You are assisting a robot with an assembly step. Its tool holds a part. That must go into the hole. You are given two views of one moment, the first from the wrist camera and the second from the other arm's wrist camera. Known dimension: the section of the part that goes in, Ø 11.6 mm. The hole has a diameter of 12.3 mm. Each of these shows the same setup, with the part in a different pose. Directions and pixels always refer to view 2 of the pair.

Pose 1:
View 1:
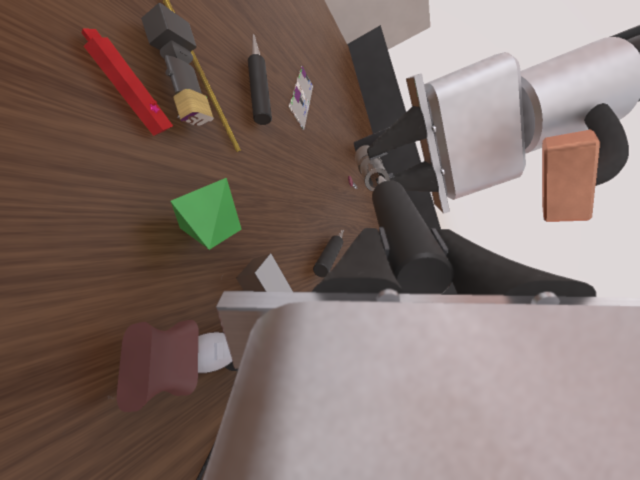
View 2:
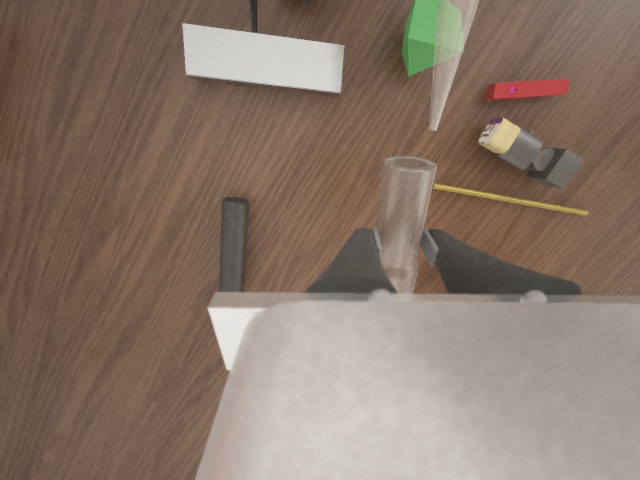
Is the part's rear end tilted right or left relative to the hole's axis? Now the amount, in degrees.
0 degrees
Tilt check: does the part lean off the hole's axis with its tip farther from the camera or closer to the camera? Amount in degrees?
closer, 2 degrees
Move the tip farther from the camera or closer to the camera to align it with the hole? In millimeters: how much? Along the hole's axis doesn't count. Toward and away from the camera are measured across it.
farther, 0.6 mm
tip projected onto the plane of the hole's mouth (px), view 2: x=425, y=164
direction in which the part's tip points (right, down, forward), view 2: [-0.04, 0.88, 0.48]

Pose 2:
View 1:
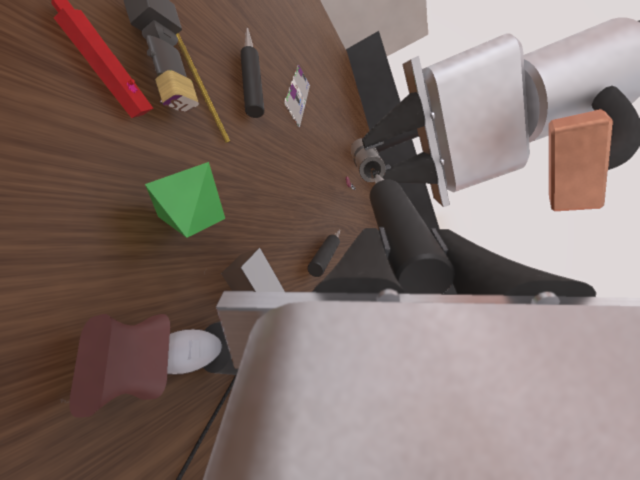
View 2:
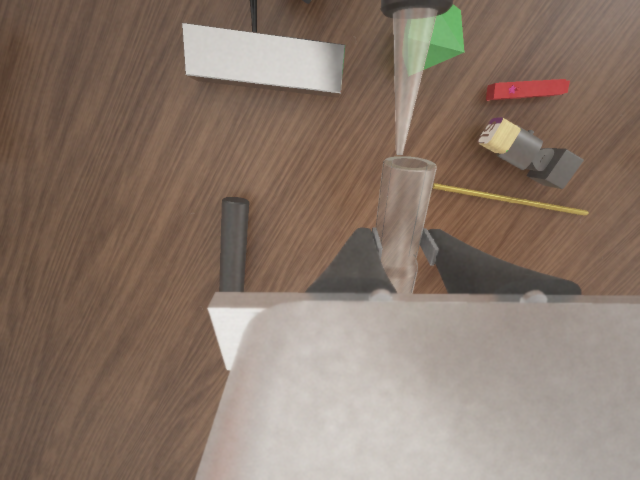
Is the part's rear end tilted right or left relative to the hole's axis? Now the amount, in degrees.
left, 2 degrees
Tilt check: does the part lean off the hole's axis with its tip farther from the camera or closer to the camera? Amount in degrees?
0 degrees
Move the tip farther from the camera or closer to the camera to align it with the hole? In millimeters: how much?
farther, 2.7 mm
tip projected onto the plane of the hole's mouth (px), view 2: x=397, y=163
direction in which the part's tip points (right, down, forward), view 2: [0.01, 0.87, 0.49]

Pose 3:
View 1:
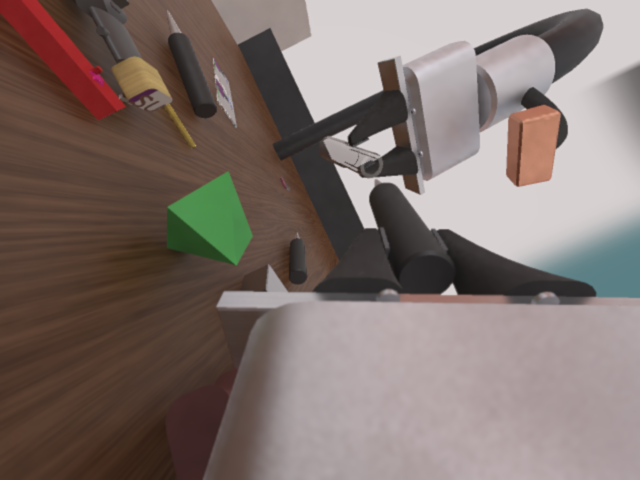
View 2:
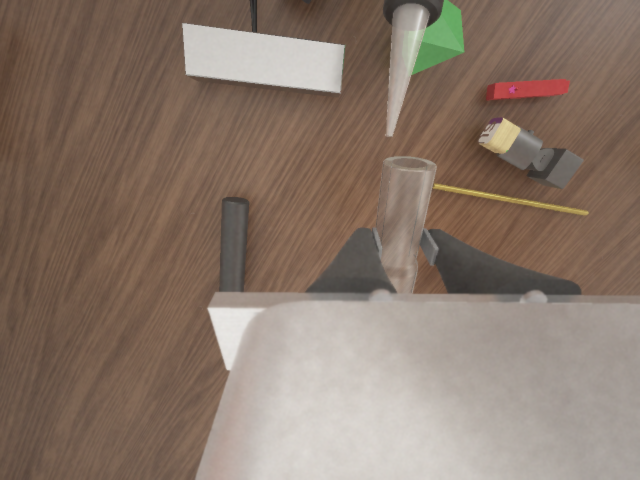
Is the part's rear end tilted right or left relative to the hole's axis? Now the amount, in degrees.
right, 3 degrees
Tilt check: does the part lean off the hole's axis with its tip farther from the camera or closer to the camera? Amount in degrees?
closer, 22 degrees
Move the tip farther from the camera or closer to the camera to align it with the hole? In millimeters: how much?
closer, 1.4 mm
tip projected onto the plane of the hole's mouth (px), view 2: x=386, y=159
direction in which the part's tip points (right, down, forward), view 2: [-0.15, 0.97, 0.16]

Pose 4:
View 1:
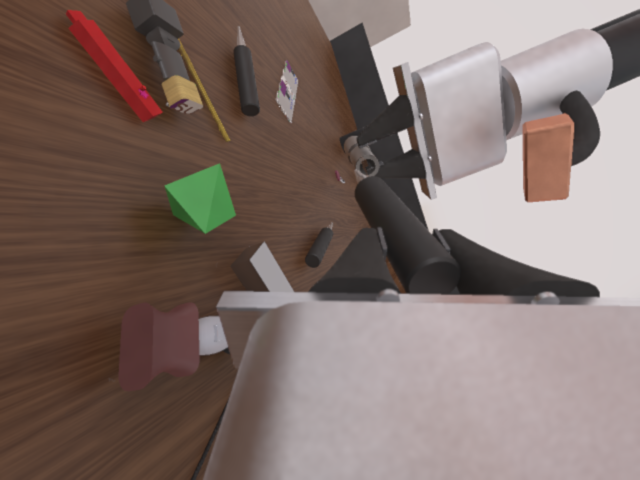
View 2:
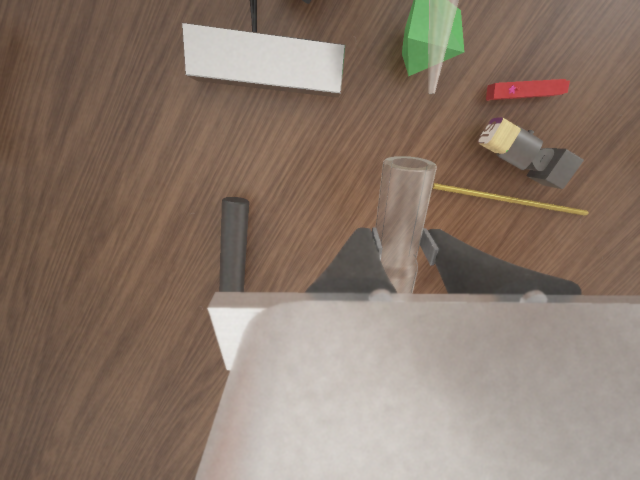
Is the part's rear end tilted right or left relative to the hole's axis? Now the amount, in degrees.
left, 3 degrees
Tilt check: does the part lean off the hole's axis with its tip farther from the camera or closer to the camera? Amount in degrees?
farther, 5 degrees
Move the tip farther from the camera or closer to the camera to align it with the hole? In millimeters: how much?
closer, 11.4 mm
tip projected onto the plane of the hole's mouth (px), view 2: x=419, y=155
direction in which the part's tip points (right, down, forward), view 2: [0.05, 0.83, 0.56]

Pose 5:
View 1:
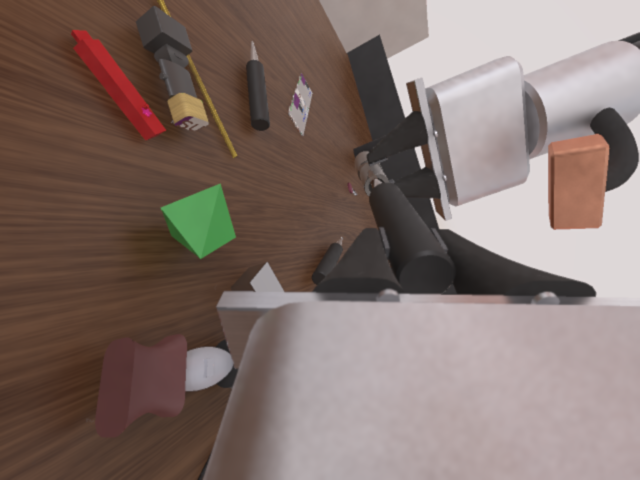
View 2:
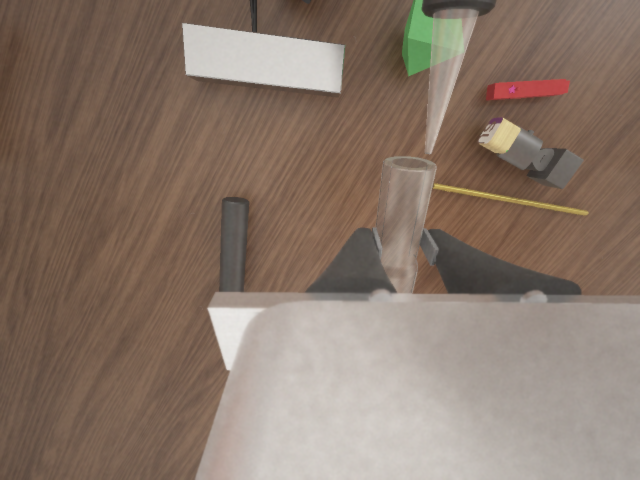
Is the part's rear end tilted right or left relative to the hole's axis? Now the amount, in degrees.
0 degrees
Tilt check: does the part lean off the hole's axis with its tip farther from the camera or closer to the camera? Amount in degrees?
0 degrees
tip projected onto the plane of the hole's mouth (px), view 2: x=425, y=163
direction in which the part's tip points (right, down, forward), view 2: [-0.02, 0.86, 0.50]

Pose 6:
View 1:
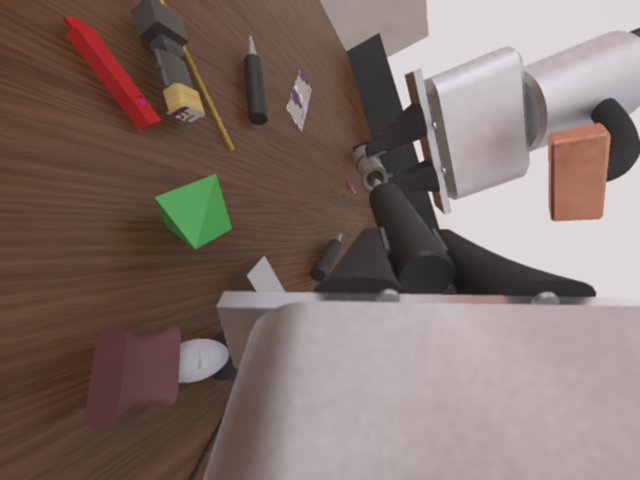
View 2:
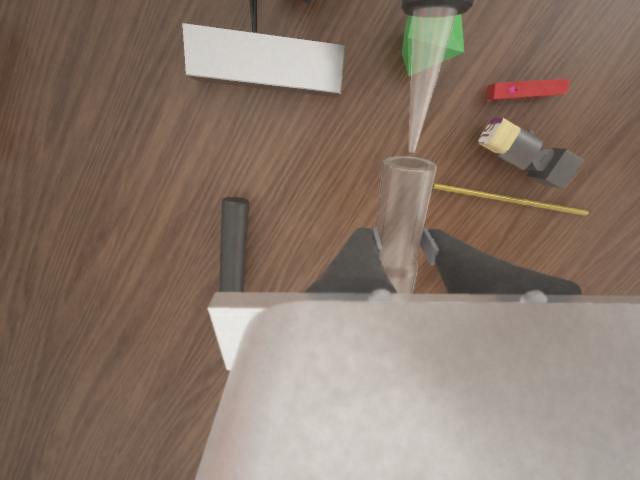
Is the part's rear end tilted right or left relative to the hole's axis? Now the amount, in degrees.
0 degrees
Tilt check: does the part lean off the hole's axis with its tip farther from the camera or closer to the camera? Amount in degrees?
0 degrees
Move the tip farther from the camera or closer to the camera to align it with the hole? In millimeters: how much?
0.0 mm
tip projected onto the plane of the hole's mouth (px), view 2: x=409, y=162
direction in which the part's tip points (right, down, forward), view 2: [-0.02, 0.86, 0.50]
